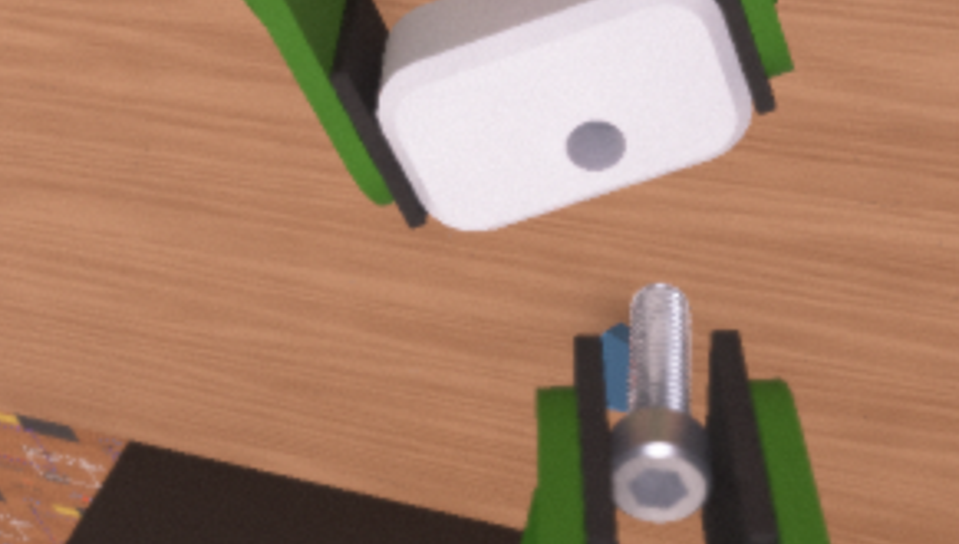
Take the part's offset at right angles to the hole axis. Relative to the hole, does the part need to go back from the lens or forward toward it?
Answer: Back from the lens, 2.2 mm.
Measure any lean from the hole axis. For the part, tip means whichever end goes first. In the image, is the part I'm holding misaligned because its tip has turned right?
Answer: Yes
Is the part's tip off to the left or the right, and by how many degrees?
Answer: The right, 5°
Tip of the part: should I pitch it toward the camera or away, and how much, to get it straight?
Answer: Toward, 2°
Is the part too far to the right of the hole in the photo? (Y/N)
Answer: Y
